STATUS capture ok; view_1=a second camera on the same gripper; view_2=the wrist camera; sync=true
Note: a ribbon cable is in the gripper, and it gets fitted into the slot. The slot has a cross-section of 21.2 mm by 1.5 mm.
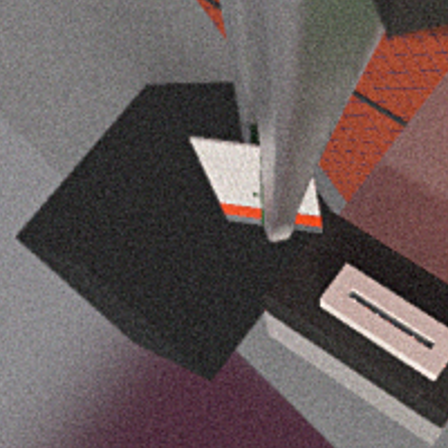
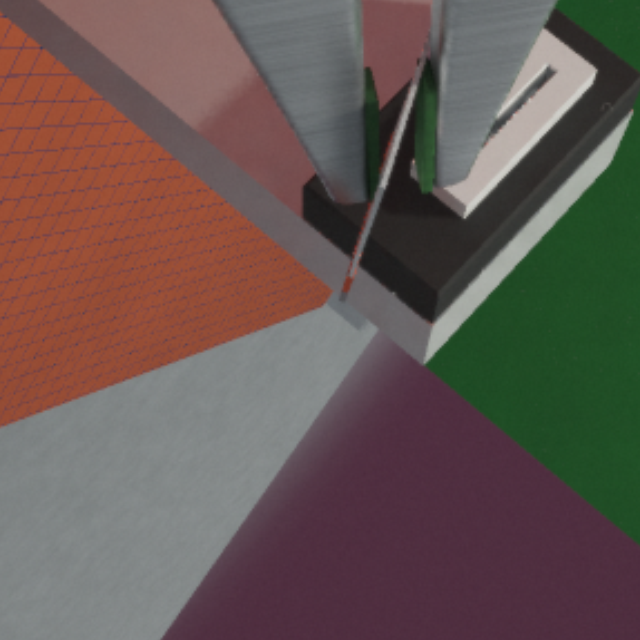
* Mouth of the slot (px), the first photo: [390, 318]
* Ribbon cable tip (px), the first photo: [275, 224]
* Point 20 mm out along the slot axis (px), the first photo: [398, 284]
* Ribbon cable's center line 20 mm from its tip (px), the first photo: [263, 188]
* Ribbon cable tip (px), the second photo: [363, 231]
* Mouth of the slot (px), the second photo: [506, 115]
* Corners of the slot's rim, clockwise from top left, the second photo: [547, 64], [555, 70], [463, 166], [455, 160]
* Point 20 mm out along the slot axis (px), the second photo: [526, 37]
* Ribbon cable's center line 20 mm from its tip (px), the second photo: [384, 172]
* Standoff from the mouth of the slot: 8.0 mm
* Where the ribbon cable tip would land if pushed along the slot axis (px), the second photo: [361, 256]
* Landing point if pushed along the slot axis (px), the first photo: [277, 240]
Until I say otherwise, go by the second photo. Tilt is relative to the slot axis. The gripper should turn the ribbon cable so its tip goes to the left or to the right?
So the tip goes to the right.
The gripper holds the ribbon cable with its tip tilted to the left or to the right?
The tip is tilted to the left.
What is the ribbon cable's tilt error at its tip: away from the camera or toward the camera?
The tip is off by 3° away from the camera.
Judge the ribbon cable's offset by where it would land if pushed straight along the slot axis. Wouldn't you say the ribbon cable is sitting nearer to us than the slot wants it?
Yes
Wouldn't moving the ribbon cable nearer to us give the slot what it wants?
No
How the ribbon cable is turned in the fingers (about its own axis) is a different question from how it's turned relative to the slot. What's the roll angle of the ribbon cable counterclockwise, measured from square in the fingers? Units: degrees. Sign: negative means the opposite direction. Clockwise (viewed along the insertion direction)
-28
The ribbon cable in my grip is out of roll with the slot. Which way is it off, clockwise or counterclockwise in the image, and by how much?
Counterclockwise, by 25°.
